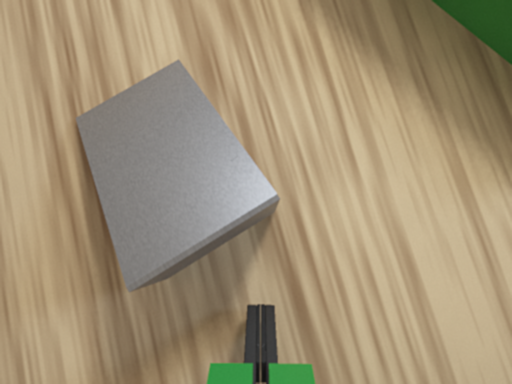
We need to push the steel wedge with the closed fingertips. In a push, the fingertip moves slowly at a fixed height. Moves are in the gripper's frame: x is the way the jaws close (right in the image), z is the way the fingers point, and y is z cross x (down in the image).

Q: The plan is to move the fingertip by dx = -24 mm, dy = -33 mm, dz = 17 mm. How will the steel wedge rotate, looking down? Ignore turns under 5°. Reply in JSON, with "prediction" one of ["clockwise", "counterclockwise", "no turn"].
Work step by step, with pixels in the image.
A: The push goes from [260, 313] to [208, 227].
In the image, it goes mostly up.
The center of mass is at [180, 181]. Projected to the push's height, it's at [184, 185].
The push's line passes through the center of mass.
Pushing up, through the center of mass, slides it with almost no turn.
Answer: {"prediction": "no turn"}

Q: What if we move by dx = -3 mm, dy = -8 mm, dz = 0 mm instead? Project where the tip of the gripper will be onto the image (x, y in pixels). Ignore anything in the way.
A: [254, 298]
